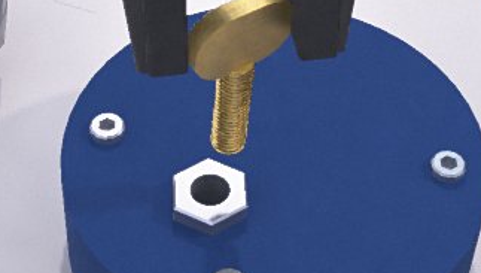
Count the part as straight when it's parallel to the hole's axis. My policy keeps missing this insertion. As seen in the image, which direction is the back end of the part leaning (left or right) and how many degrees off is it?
Right, 2.5 degrees

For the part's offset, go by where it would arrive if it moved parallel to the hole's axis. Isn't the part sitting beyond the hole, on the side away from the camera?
Yes

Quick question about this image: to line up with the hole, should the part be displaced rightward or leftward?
It should be displaced leftward.

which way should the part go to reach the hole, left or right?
left

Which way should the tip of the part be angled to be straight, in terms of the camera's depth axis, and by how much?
Toward the camera, 3.7°

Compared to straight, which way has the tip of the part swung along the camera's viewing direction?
Away from the camera
